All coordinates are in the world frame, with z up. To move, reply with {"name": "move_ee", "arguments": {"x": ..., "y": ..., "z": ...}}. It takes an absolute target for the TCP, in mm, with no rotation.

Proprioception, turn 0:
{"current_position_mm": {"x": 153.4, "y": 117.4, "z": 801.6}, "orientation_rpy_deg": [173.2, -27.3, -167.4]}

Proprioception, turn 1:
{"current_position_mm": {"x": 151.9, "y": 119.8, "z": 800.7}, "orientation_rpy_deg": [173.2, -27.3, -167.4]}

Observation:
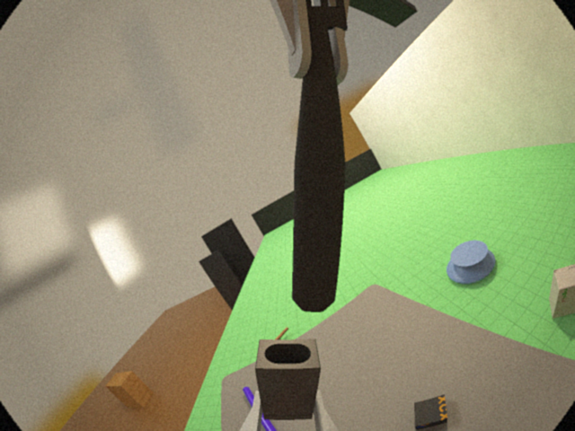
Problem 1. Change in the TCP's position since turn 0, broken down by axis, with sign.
{"x": -1.5, "y": 2.4, "z": -0.9}

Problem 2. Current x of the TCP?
151.9 mm
